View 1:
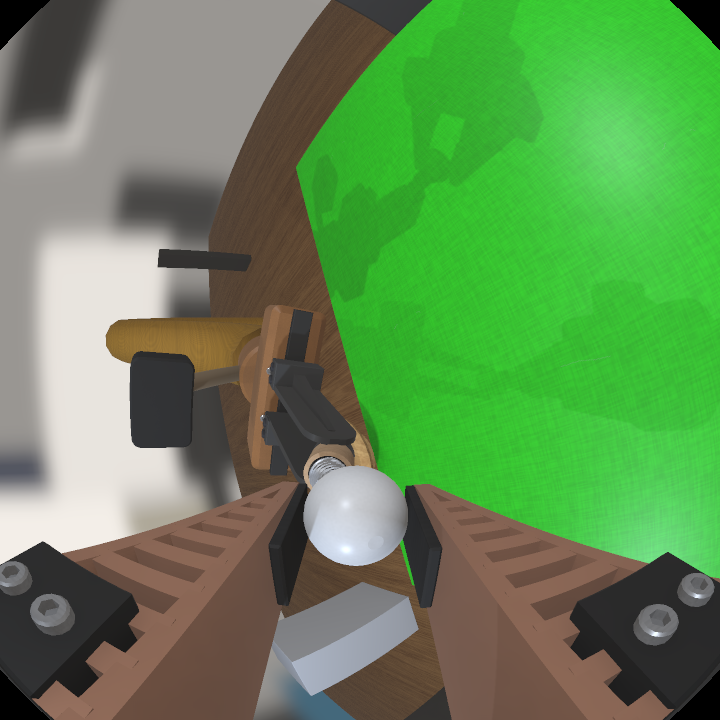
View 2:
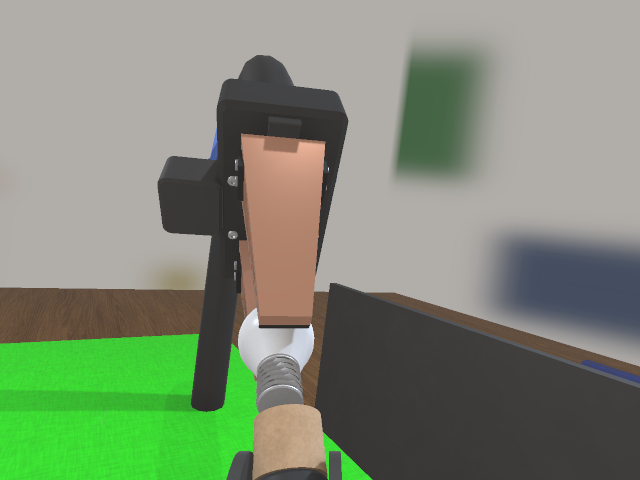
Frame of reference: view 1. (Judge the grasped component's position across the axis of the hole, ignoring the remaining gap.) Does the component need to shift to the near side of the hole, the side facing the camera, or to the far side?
far
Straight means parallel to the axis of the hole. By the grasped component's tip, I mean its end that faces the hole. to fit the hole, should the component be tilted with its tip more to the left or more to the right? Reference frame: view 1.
right
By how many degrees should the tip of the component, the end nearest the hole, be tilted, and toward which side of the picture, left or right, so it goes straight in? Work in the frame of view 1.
19° to the right
